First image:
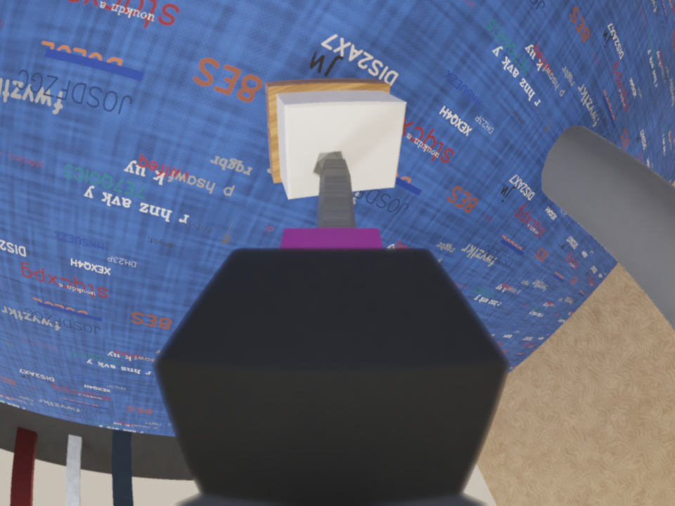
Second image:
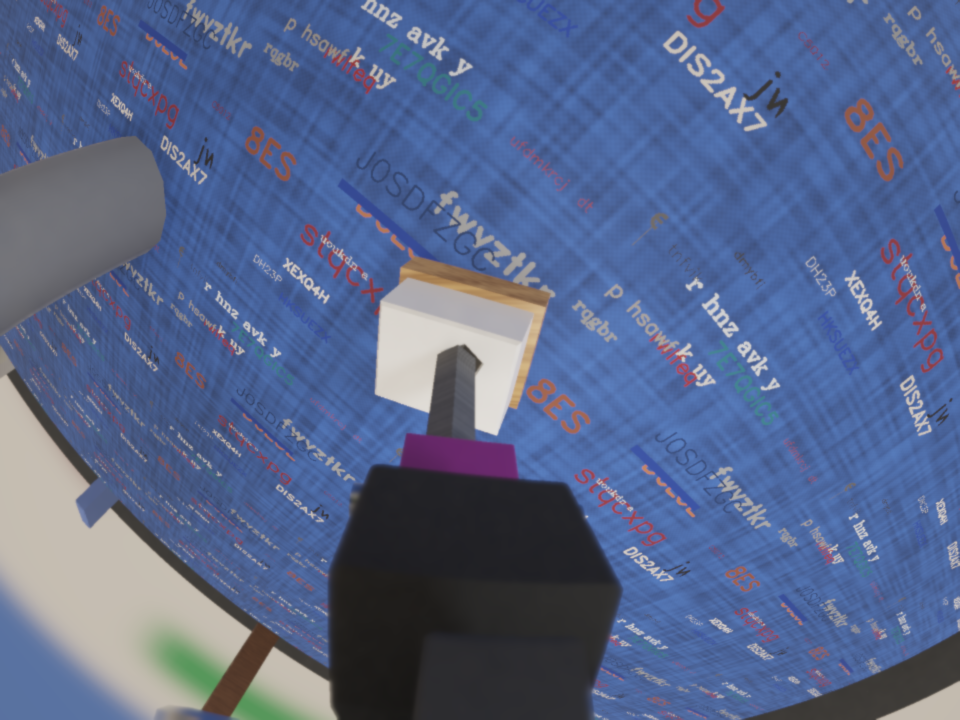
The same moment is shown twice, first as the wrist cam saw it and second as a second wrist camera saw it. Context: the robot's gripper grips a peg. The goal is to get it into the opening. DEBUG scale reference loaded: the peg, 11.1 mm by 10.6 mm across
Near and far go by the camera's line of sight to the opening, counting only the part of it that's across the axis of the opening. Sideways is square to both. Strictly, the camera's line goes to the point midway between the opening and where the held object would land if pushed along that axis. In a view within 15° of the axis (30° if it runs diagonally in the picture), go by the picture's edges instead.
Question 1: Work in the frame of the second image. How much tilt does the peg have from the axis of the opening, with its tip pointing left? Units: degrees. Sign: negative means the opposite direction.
15
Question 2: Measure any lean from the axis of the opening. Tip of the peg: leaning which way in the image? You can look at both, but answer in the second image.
Left
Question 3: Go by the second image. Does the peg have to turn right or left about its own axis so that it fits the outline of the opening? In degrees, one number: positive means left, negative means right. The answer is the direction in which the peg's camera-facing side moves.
-2
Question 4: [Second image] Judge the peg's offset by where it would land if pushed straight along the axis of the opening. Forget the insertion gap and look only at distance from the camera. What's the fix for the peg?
Move it away from the camera.
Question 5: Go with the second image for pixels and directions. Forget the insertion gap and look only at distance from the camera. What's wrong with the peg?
Too close to the camera.
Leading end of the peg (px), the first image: [335, 170]
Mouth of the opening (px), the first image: [330, 166]
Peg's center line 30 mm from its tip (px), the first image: [336, 220]
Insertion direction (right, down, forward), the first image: [-0.28, -0.64, 0.72]
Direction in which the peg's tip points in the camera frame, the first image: [0.00, -0.69, 0.73]
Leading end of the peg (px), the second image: [455, 361]
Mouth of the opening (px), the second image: [460, 363]
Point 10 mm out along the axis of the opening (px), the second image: [449, 381]
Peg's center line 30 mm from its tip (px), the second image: [450, 428]
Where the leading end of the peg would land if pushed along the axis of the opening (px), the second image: [457, 358]
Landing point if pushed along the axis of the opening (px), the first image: [333, 168]
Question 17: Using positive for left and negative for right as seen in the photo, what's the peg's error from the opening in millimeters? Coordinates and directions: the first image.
-1.2 mm
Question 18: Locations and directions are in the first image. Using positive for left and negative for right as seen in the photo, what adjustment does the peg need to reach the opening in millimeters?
+1.2 mm
